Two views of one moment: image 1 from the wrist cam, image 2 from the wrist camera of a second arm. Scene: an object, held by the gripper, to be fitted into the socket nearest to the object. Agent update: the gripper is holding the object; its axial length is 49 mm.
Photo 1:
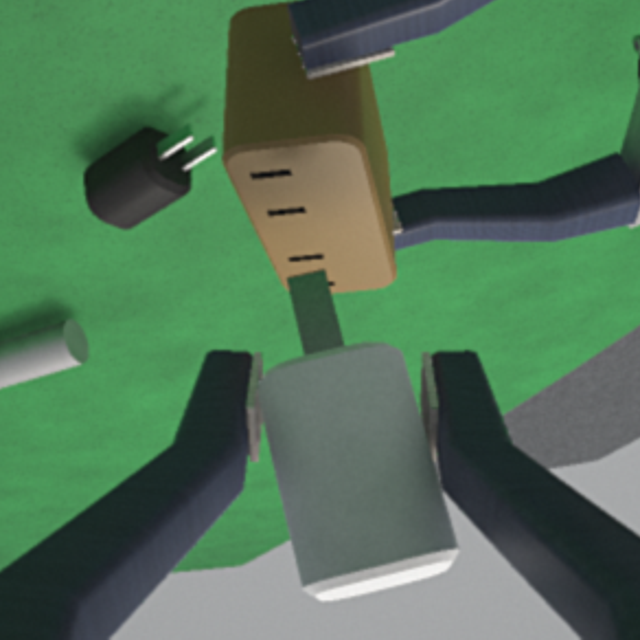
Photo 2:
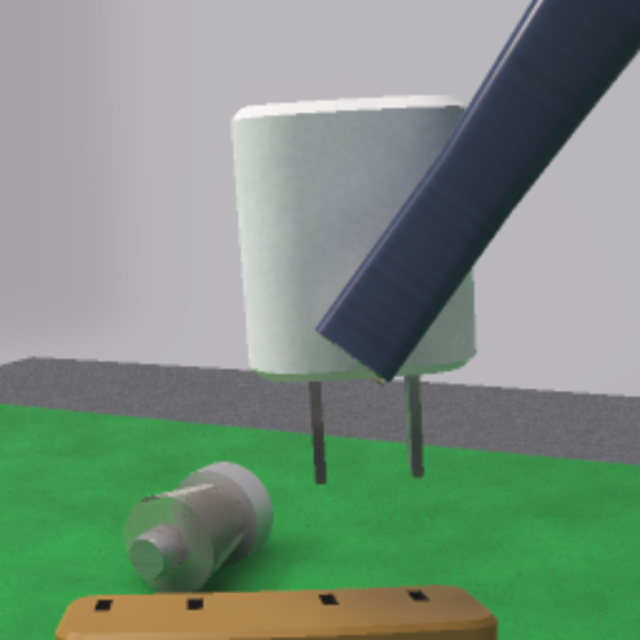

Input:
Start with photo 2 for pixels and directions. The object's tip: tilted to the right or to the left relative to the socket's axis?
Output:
right
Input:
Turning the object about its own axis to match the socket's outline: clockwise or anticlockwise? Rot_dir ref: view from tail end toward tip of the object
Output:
anticlockwise
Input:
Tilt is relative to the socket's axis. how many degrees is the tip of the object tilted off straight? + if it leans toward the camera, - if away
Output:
-11.2°
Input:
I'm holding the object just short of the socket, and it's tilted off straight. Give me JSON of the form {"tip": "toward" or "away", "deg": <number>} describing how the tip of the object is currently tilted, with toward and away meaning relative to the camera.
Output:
{"tip": "away", "deg": 11.2}
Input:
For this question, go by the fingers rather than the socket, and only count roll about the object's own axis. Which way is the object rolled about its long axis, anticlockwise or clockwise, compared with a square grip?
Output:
anticlockwise
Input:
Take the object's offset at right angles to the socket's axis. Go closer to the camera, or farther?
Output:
Farther.
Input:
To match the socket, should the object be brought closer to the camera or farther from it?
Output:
Farther
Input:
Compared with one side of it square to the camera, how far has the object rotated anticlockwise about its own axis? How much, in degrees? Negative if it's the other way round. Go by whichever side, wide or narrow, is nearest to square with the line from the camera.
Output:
2.9
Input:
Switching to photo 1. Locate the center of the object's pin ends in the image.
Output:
(308, 288)
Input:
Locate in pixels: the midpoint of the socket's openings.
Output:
(278, 193)
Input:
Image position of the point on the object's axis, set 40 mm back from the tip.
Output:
(369, 527)
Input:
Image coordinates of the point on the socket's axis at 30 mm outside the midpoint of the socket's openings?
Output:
(279, 357)
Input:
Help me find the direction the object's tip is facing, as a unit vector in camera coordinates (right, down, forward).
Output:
[-0.25, -0.81, 0.52]
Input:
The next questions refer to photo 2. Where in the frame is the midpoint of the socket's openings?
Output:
(373, 597)
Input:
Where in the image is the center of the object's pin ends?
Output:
(368, 475)
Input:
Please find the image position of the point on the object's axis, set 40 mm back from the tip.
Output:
(351, 171)
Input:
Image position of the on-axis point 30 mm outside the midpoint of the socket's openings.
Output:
(372, 383)
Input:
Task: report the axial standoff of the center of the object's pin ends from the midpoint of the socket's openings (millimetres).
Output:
17.8 mm
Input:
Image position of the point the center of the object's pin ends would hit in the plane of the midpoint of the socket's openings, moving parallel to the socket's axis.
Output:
(368, 605)
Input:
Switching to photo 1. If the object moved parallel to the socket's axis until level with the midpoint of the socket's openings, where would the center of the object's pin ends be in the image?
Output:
(306, 194)
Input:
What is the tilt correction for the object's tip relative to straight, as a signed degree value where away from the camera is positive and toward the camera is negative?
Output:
+2.2°
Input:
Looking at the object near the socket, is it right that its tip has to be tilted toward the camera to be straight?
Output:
No
